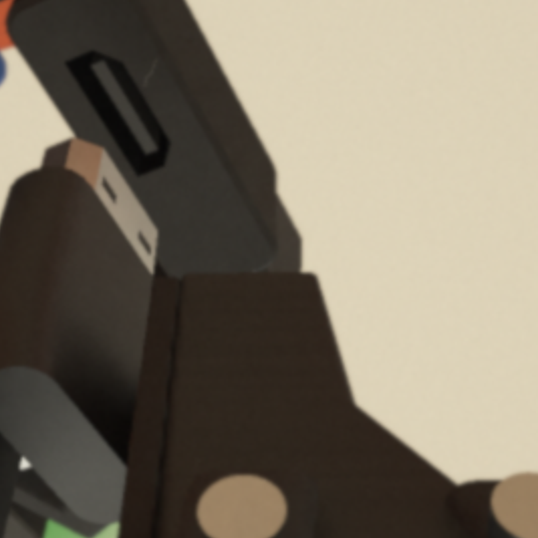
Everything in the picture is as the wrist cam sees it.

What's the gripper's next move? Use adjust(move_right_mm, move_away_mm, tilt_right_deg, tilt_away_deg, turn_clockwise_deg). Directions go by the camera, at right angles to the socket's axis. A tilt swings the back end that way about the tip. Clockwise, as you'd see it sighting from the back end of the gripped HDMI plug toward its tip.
adjust(-0.1, -0.1, -1, 0, 0)
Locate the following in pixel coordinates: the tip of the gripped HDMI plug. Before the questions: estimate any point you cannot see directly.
[109, 198]
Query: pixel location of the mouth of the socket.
[124, 112]
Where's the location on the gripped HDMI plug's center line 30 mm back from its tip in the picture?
[65, 450]
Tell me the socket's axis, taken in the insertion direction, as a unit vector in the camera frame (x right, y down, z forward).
[-0.02, -0.64, 0.77]
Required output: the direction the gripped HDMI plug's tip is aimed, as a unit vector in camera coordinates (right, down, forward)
[-0.03, -0.63, 0.78]
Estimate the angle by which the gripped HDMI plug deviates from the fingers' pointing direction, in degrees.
1.4°
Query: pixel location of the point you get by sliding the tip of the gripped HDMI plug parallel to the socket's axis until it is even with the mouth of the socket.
[125, 113]
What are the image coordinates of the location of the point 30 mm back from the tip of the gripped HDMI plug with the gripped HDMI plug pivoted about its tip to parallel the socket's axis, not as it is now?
[60, 452]
